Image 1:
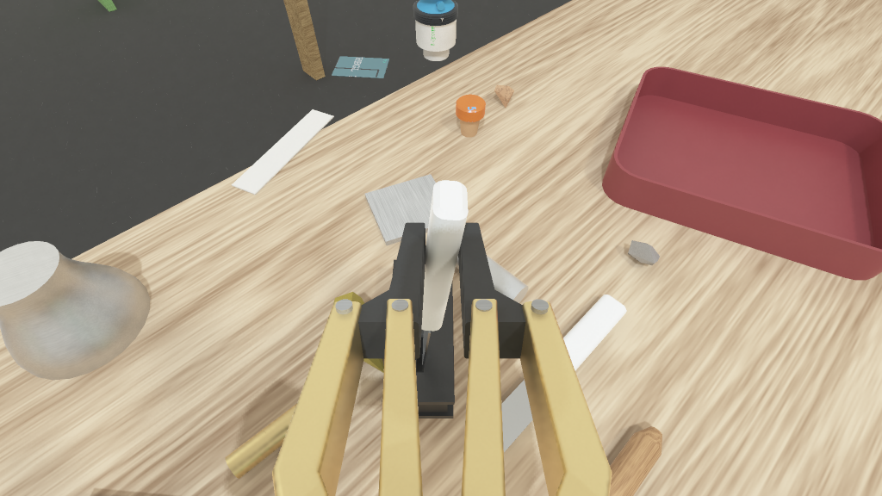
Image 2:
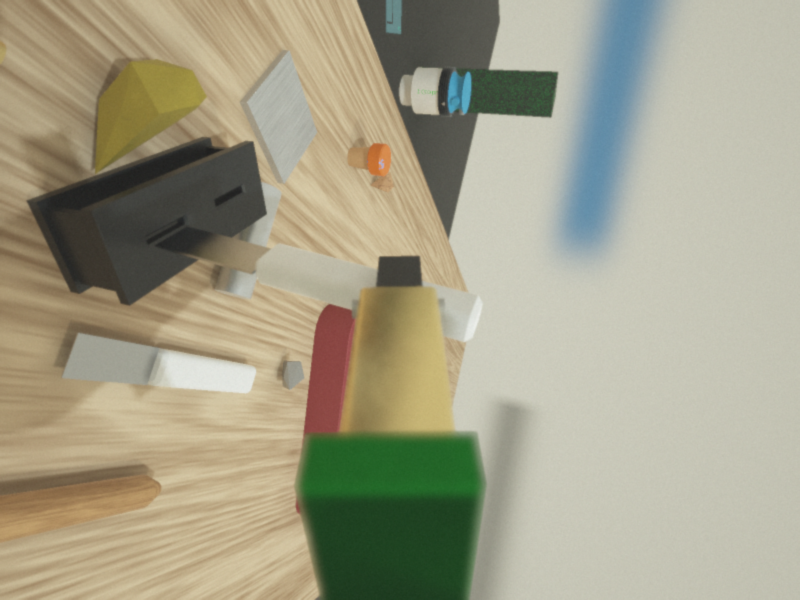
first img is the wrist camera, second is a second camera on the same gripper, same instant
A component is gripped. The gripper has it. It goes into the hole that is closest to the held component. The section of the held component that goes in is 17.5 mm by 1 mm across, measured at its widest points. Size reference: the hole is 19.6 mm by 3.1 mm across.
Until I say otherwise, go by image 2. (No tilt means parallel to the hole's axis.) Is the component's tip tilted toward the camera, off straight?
Yes.
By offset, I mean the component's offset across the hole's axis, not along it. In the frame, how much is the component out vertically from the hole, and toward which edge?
1.9 mm, toward the bottom edge
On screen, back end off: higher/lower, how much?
Lower, 5°
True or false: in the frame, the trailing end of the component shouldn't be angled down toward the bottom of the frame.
True
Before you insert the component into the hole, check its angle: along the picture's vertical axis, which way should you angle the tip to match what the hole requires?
Down
